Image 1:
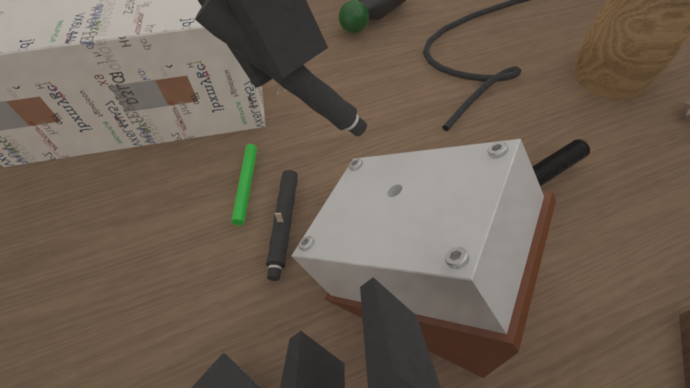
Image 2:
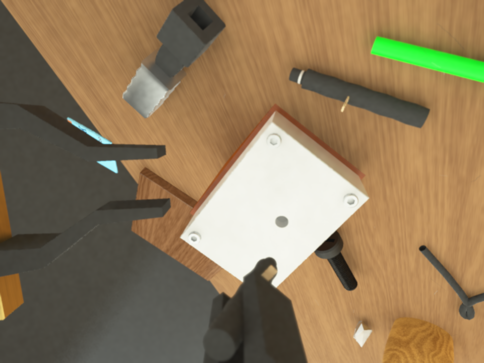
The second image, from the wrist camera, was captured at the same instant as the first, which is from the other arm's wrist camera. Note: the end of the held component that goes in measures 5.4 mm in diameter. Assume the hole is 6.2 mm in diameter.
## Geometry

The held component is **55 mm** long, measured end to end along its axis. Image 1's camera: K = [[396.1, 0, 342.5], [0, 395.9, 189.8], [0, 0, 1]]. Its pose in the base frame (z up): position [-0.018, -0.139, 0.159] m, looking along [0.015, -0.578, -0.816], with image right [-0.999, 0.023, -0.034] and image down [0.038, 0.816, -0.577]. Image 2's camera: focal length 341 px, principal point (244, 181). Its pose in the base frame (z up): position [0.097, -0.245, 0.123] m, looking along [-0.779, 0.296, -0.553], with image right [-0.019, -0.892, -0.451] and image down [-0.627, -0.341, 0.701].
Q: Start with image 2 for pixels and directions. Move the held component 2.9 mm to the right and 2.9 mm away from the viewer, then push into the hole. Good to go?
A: Not yet. That move goes the wrong way. Swing the held component's tail end 9° to the right and 14° away from the viewer, pivoting on its tip. Move the held component 2.9 mm to the right and 2.9 mm toward the viewer. Then guide it straight in.
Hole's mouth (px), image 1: (394, 190)
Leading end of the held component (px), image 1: (361, 129)
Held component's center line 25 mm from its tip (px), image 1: (299, 81)
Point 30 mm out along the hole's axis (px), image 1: (351, 127)
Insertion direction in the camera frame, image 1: [0.53, 0.68, 0.51]
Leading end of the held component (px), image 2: (270, 263)
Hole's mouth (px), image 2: (281, 221)
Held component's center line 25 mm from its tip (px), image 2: (252, 291)
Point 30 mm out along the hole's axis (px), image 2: (278, 259)
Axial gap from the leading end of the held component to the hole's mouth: 29.0 mm
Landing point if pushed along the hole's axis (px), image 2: (274, 226)
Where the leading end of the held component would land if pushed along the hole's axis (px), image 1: (403, 192)
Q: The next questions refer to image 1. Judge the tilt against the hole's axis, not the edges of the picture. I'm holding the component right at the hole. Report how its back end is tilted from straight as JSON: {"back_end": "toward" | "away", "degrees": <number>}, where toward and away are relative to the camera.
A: {"back_end": "toward", "degrees": 6}
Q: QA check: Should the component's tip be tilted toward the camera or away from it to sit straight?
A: The tip should be tilted 6° toward the camera.
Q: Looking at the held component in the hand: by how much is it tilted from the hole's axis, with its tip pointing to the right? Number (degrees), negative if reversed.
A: 16
